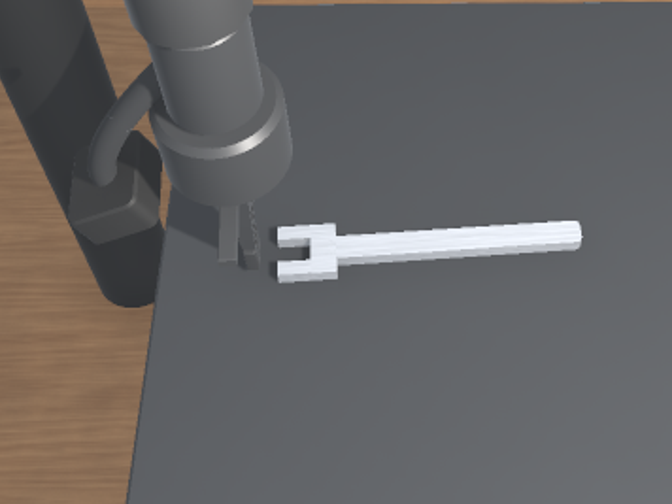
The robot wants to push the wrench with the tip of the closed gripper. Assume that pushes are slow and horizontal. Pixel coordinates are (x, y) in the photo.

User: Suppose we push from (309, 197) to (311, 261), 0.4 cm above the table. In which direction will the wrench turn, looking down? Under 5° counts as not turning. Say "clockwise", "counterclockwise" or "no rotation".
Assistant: counterclockwise

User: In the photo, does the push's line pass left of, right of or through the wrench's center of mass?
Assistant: Left of it

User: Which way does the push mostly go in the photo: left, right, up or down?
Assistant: down
